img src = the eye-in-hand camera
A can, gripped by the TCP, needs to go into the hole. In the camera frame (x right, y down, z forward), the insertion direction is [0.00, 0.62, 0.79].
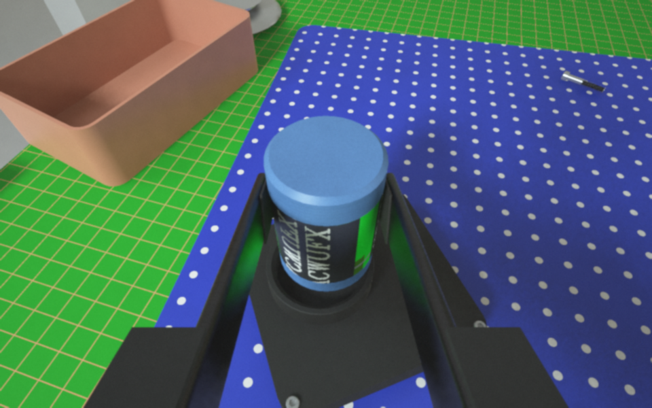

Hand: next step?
Move the can 0.3 cm to the left. Then slide it straight in.

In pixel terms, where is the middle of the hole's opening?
(320, 262)

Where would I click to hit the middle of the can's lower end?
(326, 251)

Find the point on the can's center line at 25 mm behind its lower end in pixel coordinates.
(326, 220)

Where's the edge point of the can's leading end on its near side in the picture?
(326, 289)

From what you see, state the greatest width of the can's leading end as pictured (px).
82

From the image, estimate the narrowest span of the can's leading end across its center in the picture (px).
71

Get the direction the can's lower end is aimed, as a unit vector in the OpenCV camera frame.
[0.00, 0.62, 0.79]

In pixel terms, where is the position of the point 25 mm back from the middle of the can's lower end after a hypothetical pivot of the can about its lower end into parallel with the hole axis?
(326, 220)

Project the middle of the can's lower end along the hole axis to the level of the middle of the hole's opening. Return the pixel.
(325, 262)

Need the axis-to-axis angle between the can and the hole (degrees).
0
